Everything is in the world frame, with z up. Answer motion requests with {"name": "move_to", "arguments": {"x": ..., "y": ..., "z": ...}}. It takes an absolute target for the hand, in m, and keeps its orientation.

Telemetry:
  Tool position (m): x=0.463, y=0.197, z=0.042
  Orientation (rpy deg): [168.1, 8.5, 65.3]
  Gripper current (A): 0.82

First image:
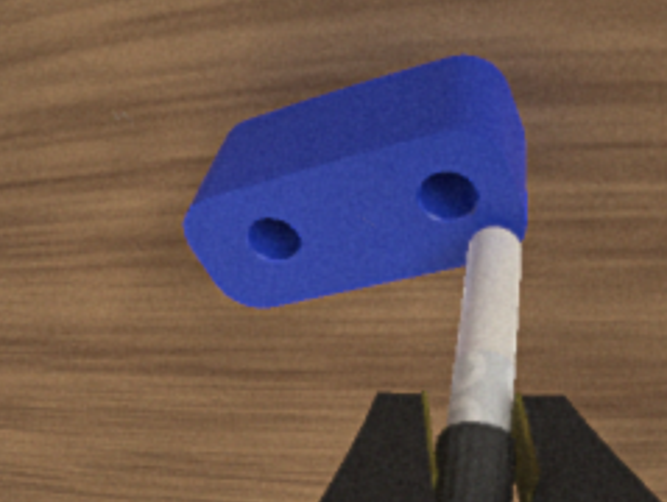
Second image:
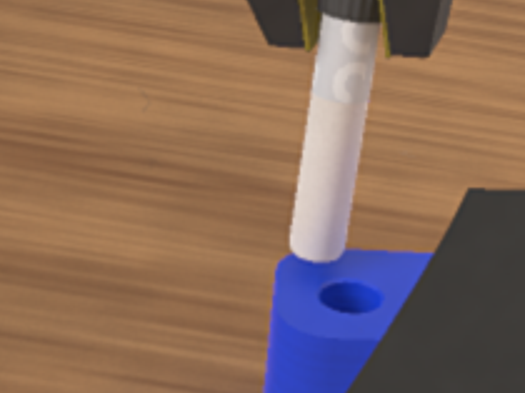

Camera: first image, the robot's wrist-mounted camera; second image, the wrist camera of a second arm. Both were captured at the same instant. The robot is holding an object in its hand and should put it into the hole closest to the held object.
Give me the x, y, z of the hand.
x=0.463, y=0.197, z=0.042
